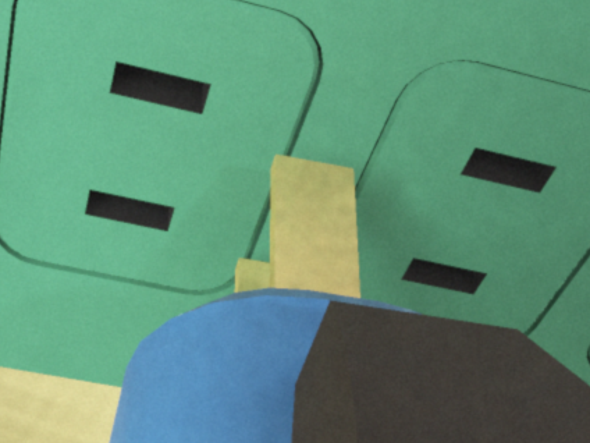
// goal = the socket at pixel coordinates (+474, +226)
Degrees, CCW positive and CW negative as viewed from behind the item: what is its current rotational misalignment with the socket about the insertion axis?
3°
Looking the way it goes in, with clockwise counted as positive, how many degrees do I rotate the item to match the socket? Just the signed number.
+3
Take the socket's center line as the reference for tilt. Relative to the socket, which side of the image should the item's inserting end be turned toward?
Left
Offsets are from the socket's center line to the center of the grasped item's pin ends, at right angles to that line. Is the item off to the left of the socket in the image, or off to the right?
It's off to the left.
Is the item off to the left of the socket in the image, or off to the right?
It's off to the left.
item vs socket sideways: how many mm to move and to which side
15 mm, right
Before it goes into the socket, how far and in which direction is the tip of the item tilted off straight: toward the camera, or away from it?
7° toward the camera
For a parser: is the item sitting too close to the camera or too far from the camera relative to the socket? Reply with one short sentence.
It is too close to the camera.
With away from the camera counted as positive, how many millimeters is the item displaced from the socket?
-9 mm
